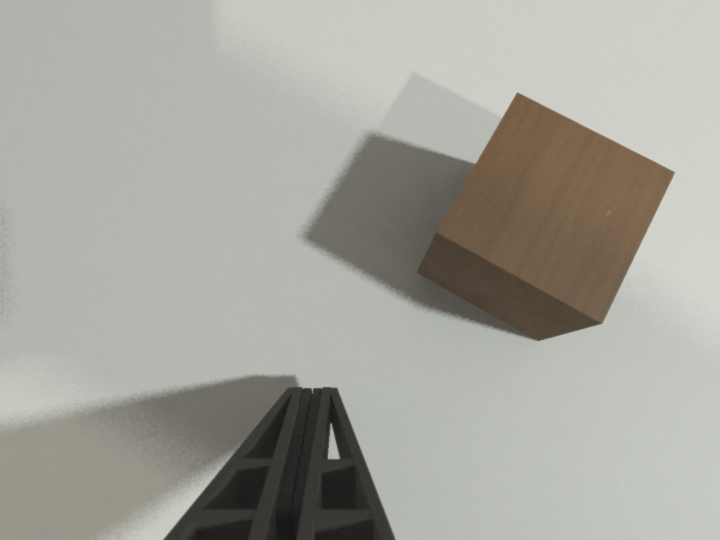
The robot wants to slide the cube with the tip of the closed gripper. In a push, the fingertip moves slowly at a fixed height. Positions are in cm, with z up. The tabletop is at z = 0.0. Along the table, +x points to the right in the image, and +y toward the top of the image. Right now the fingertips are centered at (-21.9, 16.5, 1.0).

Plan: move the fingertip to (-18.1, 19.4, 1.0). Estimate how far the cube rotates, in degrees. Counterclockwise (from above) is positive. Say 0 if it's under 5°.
0
